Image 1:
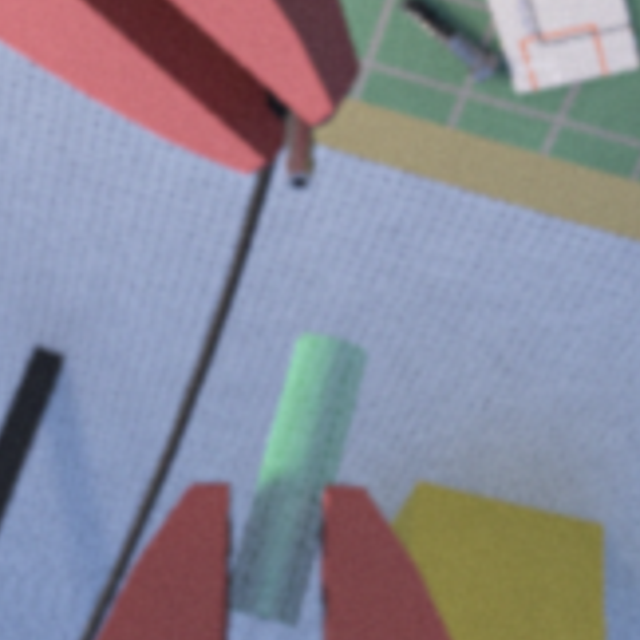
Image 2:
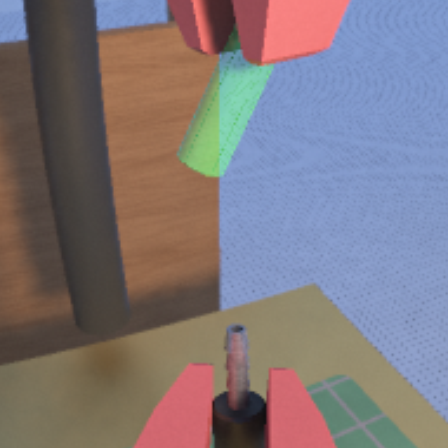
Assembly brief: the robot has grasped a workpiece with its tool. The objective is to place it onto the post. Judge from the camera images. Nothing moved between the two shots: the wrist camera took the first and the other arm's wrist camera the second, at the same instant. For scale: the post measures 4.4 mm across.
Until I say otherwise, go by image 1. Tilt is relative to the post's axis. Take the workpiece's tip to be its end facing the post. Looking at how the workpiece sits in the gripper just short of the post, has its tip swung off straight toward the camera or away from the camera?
Its tip has swung 20.4° toward the camera.
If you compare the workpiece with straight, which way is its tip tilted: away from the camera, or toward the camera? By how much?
Toward the camera, 20.4 degrees
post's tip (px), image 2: (236,328)
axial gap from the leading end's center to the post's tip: 30.1 mm
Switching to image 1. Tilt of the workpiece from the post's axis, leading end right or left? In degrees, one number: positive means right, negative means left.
+14.5
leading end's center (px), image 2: (199,165)
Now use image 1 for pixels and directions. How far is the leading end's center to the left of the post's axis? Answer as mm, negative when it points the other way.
-4.3
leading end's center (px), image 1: (333,345)
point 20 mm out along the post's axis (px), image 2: (233,225)
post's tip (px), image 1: (299,182)
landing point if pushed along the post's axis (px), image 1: (331,164)
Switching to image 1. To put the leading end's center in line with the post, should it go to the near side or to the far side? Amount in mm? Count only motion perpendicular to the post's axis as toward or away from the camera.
3.4 mm to the far side
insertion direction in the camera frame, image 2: [-0.01, 0.98, 0.19]
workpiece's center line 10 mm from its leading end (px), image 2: (224,110)
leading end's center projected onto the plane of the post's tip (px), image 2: (206,326)
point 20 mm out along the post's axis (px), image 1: (298,296)
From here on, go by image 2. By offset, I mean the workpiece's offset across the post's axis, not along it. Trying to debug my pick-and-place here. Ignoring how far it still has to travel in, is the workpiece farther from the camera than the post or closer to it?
Farther
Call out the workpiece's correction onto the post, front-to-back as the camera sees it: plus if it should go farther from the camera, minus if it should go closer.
-1.3 mm
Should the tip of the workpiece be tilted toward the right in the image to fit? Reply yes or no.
yes
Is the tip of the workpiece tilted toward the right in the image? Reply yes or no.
no
